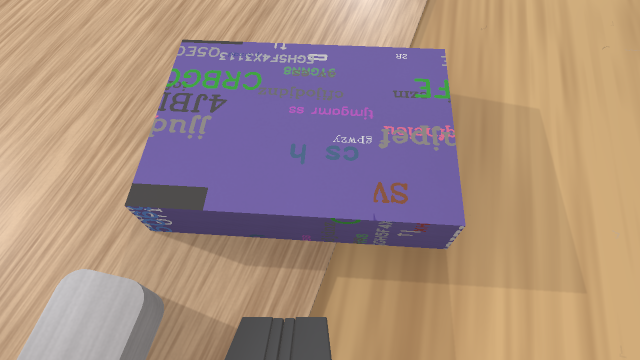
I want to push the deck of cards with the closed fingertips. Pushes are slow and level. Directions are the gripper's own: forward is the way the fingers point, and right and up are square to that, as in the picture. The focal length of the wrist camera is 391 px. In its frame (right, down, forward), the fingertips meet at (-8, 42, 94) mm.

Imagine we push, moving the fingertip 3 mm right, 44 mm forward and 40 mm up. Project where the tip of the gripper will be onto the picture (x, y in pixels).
(304, 148)

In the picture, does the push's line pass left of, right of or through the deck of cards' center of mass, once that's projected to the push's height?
Through it

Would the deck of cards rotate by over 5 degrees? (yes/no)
no

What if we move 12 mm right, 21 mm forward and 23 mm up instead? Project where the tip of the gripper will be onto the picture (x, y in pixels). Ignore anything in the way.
(333, 229)
